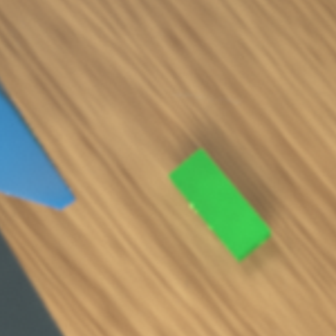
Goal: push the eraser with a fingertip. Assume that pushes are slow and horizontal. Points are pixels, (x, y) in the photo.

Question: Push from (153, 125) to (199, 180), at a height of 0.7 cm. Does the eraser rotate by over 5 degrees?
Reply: No
